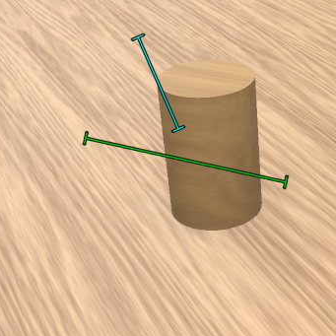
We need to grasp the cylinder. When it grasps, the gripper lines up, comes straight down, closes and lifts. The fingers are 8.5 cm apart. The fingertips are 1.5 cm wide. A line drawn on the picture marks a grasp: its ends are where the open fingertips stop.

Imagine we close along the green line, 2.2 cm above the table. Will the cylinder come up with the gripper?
Yes.
